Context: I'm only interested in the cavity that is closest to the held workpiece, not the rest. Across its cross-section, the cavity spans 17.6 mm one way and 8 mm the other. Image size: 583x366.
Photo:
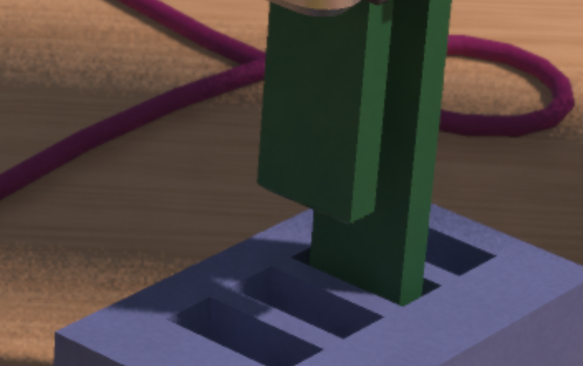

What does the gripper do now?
It's lined up and straight, so guide it straight in.
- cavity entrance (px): (306, 302)
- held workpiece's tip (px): (314, 203)
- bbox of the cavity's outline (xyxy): [229, 266, 384, 339]
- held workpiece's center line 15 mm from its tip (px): (324, 86)
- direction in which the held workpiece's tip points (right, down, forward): [-0.09, 0.87, 0.48]
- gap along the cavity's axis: 1.31 cm
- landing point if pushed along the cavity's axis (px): (306, 301)
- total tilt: 0°
